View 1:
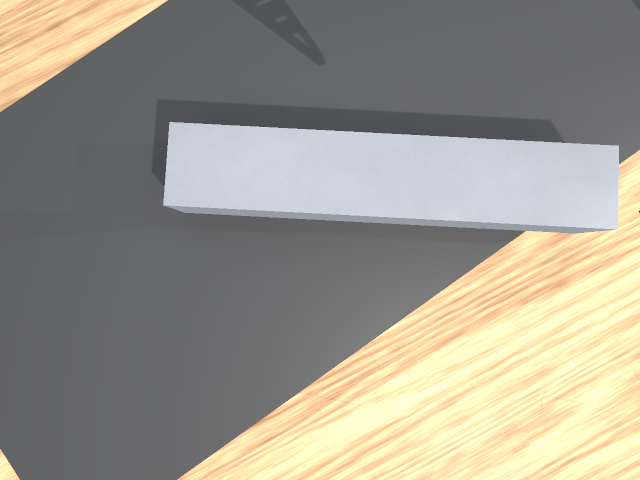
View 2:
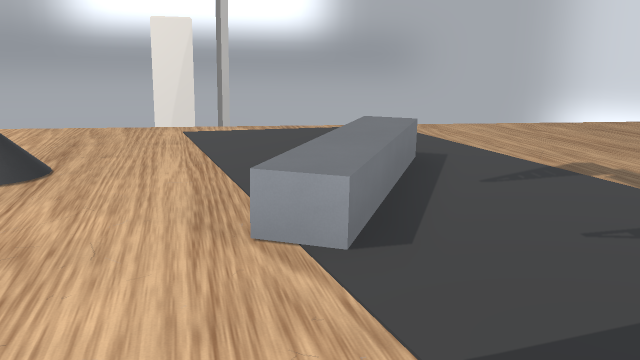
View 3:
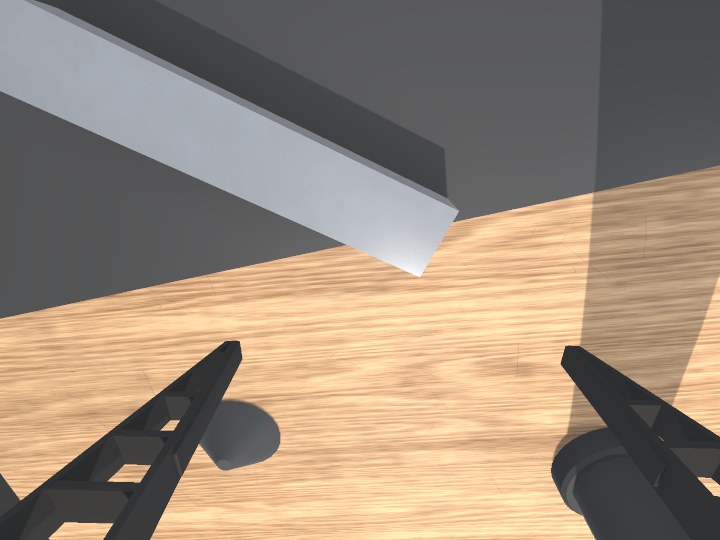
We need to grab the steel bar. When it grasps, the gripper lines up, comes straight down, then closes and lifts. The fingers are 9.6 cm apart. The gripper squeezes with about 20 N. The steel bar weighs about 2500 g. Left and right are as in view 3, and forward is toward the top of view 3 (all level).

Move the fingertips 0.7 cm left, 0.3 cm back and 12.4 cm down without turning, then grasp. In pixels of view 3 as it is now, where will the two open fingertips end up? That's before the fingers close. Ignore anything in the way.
(296, 232) and (450, 233)

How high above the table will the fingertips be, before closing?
0.9 cm

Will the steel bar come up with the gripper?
No.
